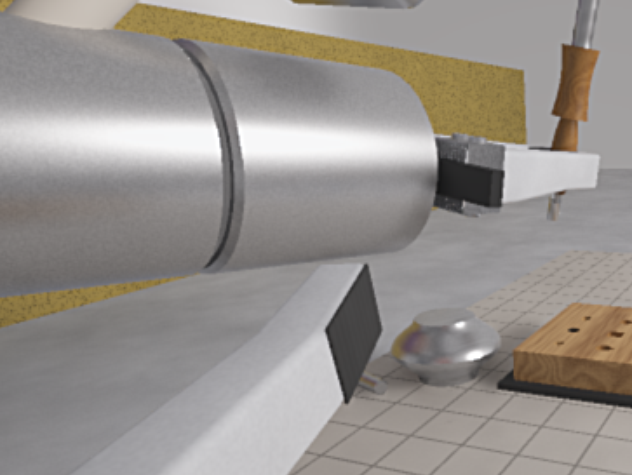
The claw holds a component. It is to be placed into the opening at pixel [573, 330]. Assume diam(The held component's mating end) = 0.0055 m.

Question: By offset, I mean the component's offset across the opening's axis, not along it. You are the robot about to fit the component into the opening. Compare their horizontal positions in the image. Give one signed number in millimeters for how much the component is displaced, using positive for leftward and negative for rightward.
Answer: +9 mm
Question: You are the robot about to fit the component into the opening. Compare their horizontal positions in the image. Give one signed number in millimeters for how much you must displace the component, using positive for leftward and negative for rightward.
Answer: -9 mm
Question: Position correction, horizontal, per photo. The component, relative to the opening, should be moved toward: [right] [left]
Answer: Right
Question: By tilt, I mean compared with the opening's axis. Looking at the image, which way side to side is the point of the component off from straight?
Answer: Left
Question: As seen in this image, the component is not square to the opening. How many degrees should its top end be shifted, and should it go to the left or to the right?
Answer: 11 degrees, to the left
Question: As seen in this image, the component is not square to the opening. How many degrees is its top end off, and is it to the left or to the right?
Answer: 11 degrees, to the right
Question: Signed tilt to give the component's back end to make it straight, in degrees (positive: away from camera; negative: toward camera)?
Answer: +5°
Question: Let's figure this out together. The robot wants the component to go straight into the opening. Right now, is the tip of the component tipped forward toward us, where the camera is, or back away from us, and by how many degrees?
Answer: Back away from us, 5 degrees.
